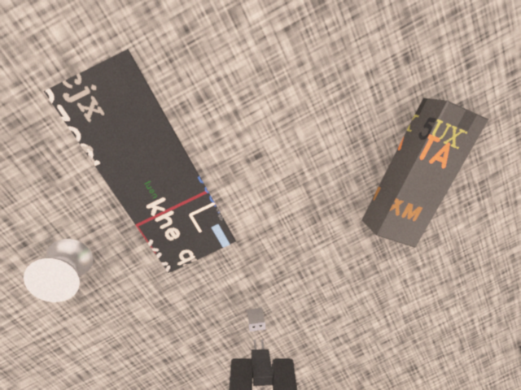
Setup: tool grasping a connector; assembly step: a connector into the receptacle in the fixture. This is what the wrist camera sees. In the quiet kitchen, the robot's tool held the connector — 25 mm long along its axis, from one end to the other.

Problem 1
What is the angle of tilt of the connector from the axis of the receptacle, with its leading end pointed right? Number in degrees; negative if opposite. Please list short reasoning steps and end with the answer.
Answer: Leading end at x=258, y=340
20 mm back along its center line: x=262, y=372
If it were straight, that would be at x=263, y=376
The difference has a component of 1.2 px left
At about 2.4 px/mm, that's 1.2 / 2.4 = 0.5 mm
Its rear end leans asin(0.5 / 20) = 1° that way, so its leading end points right
So: 1

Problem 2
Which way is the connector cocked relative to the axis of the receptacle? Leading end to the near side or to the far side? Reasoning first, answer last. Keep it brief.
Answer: If it were straight, the connector would be seen about 44° from end-on
It's seen about 38° from end-on
Its rear end leans 44 - 38 = 6° to the near side, so its leading end points to the far side
So: Far side

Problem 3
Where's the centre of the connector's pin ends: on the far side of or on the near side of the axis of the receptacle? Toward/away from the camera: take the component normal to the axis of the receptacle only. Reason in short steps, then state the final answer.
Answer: Leading end at x=258, y=340, receptacle at x=257, y=326
Gap along the axis ≈ 4.0 mm
Pushed straight in, it lands at x=257, y=334
Its miss has a component of 7.3 px to the far side
Scale that way ≈ 1.63 px/mm
Offset = 7.3 / 1.63 = 4.5 mm
So: Far side

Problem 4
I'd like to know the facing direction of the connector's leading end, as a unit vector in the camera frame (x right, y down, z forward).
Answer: [-0.08, -0.24, 0.97]

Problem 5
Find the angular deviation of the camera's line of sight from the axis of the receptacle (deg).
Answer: 42°
